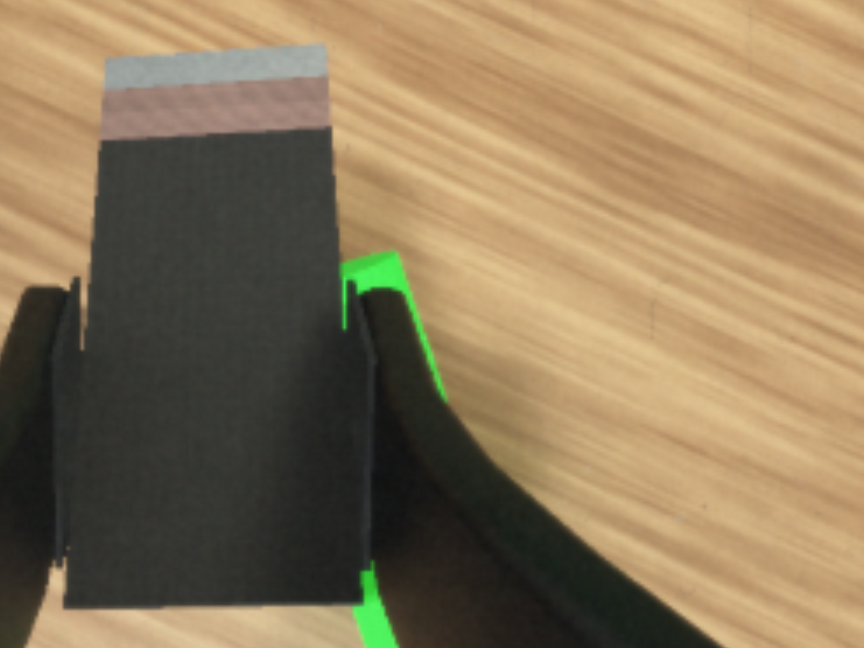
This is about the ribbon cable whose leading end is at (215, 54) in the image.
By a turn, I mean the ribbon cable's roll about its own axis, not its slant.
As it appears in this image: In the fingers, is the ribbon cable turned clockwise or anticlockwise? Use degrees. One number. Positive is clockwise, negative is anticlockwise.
-7
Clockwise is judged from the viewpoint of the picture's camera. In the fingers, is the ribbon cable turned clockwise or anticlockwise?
anticlockwise
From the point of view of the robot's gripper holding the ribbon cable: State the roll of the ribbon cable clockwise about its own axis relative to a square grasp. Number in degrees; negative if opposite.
-7
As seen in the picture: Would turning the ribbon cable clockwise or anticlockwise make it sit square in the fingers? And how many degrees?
7° clockwise
